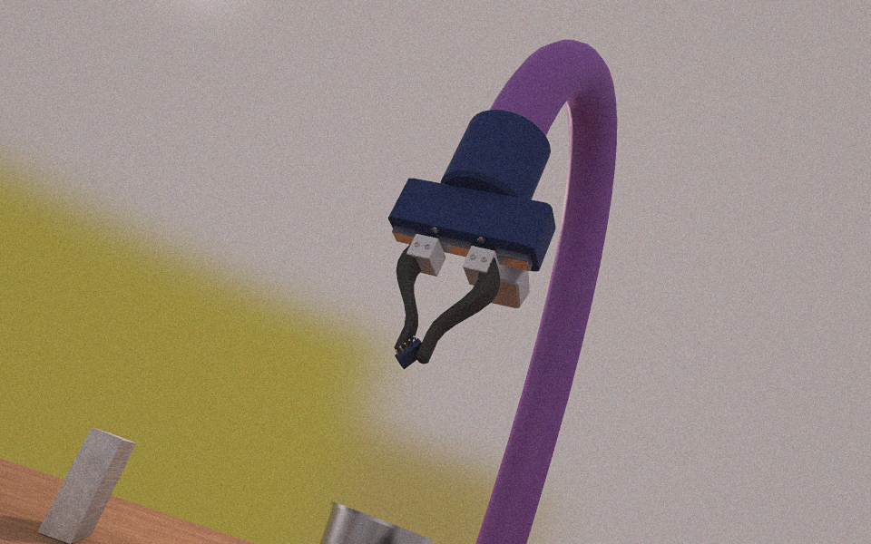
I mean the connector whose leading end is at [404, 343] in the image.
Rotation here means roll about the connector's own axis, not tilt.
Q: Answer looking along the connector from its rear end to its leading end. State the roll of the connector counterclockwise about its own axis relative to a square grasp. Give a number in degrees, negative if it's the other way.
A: 32
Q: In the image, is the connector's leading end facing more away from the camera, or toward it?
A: Toward
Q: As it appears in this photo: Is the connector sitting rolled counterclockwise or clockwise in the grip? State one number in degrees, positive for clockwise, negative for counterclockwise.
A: 32
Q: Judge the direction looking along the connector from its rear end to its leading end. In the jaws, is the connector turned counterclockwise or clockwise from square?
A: Counterclockwise
